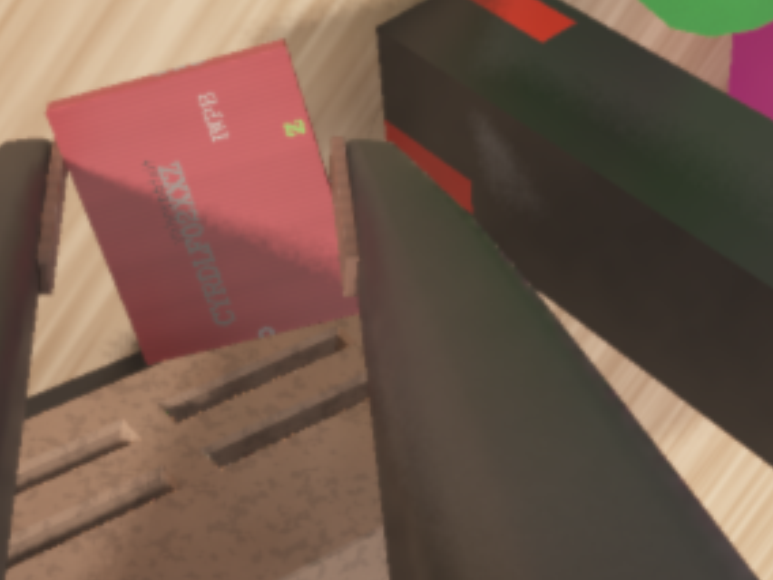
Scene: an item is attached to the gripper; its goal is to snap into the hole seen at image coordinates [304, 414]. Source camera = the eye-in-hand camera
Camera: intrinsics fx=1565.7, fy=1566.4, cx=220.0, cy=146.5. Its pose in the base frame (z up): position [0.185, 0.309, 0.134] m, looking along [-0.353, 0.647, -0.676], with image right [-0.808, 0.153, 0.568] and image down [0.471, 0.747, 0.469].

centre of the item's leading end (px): (256, 334)
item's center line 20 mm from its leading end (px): (200, 178)
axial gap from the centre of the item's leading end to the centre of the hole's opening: 13.3 mm
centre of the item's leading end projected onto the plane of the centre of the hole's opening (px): (250, 427)
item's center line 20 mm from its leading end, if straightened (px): (267, 177)
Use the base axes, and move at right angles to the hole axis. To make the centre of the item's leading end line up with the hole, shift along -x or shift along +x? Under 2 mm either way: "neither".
-x
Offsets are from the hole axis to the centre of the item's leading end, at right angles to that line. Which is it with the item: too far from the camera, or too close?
Too close to the camera, 2.7 mm.
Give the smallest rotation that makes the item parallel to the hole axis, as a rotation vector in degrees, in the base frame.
[-13, 3, -14]
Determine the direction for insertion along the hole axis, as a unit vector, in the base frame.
[0.23, 0.97, 0.00]
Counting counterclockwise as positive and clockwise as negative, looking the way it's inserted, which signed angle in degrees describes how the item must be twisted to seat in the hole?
34°
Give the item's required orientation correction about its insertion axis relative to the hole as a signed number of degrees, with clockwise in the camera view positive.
-34°
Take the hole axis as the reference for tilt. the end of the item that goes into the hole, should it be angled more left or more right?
left
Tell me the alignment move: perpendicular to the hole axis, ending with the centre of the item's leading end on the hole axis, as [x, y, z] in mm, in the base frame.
[-6.0, 1.4, 1.6]
